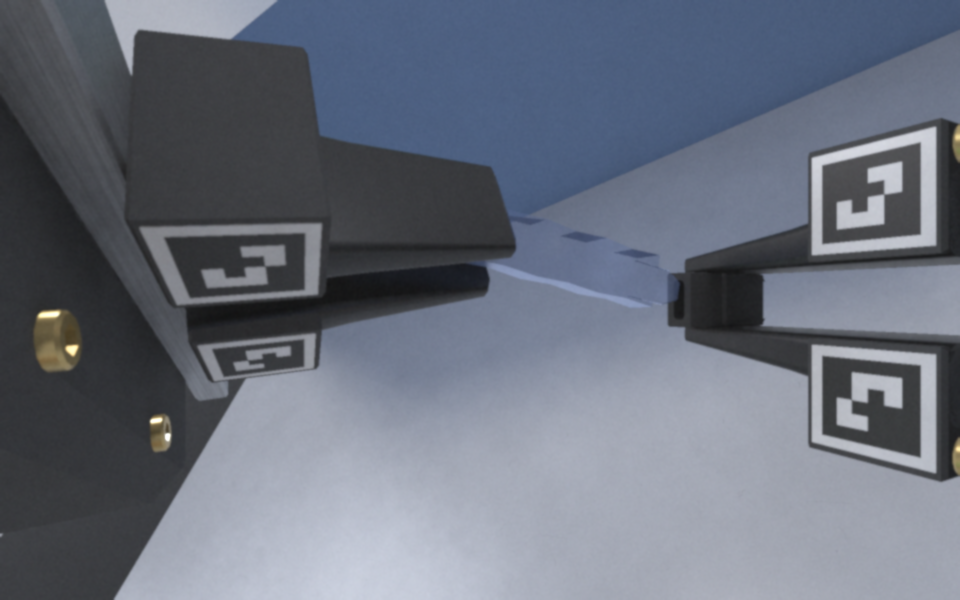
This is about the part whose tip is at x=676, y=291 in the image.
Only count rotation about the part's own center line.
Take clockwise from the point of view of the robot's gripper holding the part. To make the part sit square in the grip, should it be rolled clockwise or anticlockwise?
Anticlockwise
